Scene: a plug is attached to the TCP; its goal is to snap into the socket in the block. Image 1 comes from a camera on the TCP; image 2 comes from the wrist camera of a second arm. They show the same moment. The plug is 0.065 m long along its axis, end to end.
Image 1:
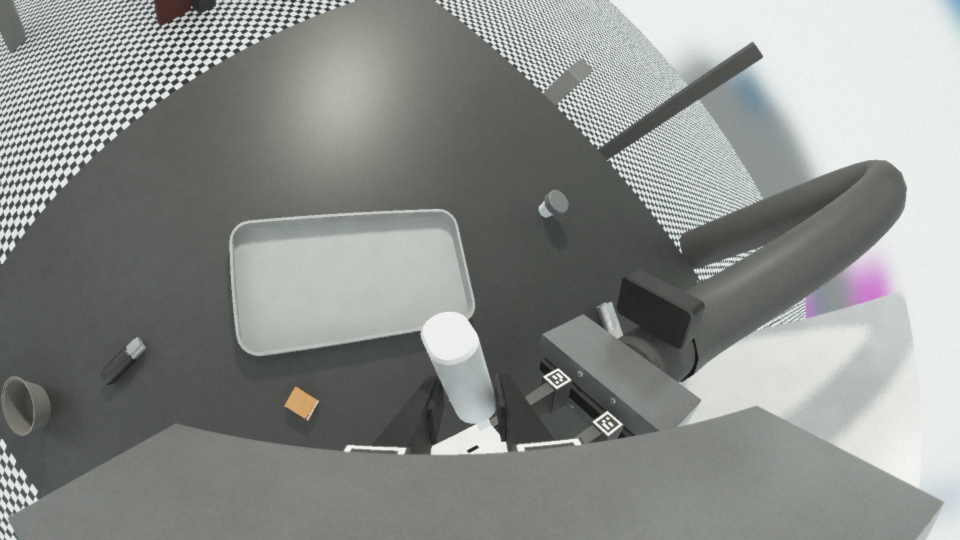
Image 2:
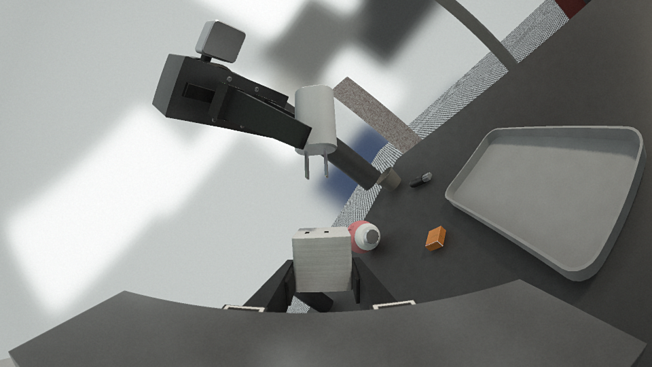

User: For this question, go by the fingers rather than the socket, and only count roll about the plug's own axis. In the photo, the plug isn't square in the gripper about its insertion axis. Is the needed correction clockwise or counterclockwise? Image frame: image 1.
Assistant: Clockwise
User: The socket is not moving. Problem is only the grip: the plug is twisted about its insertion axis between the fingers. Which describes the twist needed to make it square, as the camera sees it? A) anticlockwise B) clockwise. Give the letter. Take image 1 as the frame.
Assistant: B
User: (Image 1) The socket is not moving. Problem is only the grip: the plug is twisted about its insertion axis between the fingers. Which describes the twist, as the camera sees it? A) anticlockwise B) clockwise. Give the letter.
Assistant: A
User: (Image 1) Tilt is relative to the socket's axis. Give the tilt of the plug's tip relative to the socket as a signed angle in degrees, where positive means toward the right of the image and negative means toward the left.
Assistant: +9.2°
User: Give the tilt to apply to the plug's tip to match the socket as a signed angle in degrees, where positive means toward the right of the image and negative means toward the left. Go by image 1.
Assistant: -9.2°
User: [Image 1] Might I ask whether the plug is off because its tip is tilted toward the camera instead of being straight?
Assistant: No
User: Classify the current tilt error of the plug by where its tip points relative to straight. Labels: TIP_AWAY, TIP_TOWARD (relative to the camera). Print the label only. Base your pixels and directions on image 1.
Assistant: TIP_AWAY
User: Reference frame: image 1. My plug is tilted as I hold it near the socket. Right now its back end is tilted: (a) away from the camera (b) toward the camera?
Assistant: b
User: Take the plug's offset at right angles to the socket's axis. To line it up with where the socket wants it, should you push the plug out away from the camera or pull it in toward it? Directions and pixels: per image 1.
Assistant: Pull in
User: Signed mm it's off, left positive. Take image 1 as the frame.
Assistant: -2 mm
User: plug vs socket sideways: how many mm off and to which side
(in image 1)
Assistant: 2 mm, right
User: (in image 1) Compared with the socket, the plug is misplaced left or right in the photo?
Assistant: Right
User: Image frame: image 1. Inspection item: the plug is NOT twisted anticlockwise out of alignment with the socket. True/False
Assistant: True
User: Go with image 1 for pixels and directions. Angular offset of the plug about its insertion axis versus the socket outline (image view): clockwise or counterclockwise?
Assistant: clockwise
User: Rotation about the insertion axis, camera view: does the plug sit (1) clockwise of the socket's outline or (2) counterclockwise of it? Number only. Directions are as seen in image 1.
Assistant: 1
